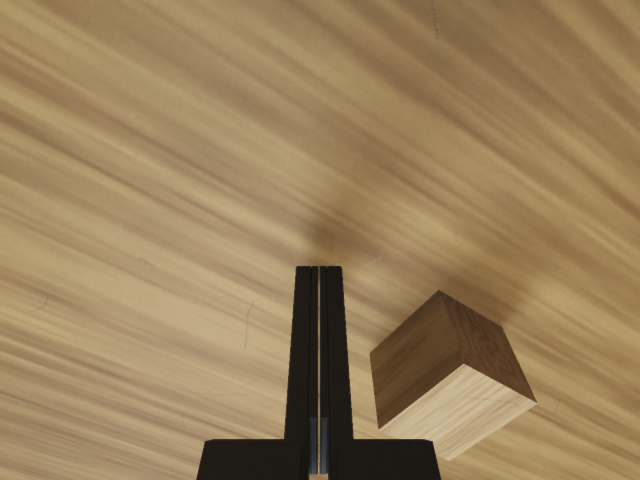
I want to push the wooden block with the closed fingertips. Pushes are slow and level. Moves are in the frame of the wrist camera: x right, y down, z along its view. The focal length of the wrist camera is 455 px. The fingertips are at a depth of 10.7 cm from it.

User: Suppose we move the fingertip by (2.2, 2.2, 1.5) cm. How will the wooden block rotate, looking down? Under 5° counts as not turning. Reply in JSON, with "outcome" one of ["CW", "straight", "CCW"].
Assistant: {"outcome": "CCW"}

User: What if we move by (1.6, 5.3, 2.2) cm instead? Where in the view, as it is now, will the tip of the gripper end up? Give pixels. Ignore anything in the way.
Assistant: (375, 470)
